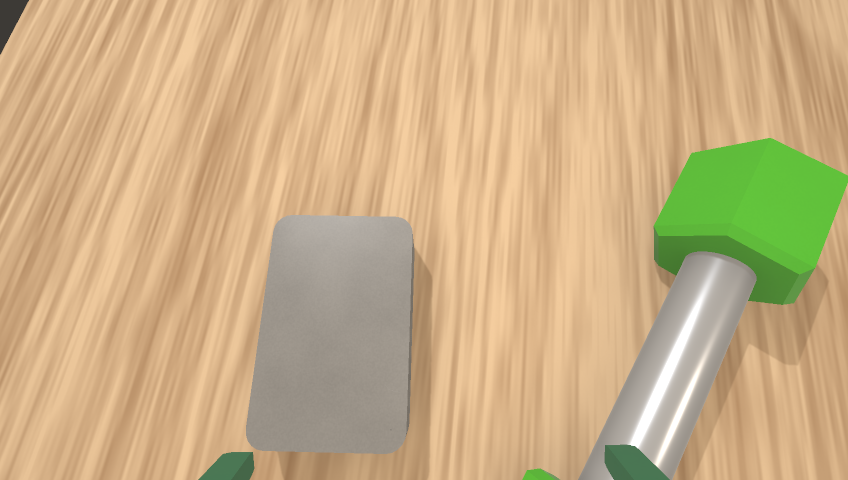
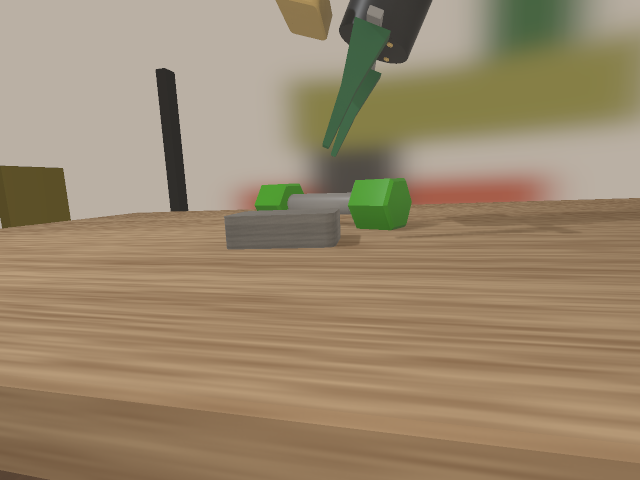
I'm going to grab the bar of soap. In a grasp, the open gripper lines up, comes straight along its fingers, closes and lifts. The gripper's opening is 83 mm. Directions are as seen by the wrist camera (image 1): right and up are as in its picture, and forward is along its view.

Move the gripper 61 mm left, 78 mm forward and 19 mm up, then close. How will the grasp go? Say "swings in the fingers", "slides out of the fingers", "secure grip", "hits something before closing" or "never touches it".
hits something before closing

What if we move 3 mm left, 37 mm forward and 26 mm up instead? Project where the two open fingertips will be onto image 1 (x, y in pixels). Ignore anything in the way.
(292, 318) and (546, 313)
